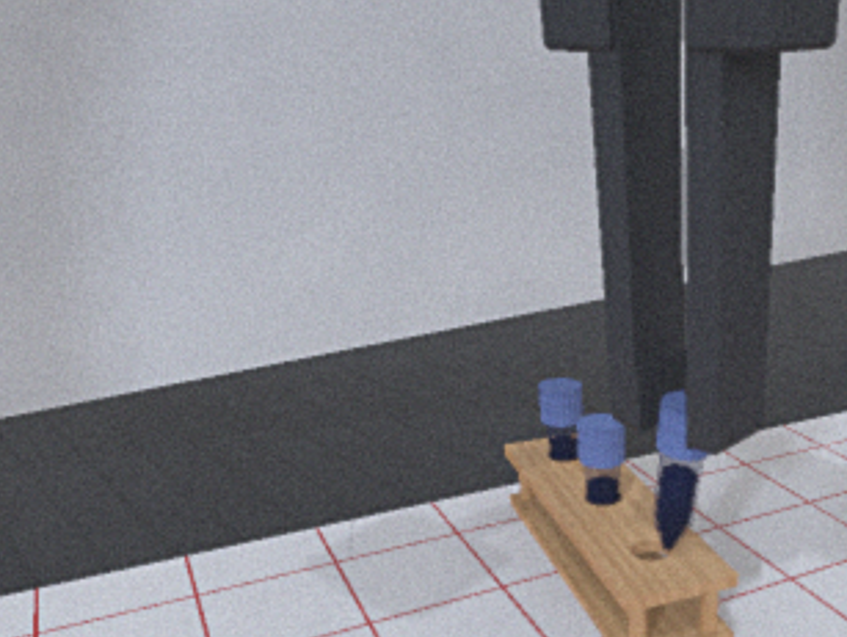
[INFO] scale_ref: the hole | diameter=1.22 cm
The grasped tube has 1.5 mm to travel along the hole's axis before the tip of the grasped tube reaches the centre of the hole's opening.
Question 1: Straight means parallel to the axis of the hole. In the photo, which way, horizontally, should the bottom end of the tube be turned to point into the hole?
Right

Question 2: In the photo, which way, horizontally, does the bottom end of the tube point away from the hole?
Left

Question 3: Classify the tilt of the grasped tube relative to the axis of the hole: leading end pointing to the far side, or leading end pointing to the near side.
Far side

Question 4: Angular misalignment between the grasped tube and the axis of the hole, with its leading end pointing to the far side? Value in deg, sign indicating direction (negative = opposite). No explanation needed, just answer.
+7

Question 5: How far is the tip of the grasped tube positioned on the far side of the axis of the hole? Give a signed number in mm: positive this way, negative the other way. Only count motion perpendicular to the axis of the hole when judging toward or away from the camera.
-2.3
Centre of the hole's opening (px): x=651, y=549
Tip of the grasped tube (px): x=667, y=549
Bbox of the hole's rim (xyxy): [629, 539, 672, 560]
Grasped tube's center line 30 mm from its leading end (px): x=682, y=454
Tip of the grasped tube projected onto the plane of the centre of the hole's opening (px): x=667, y=554
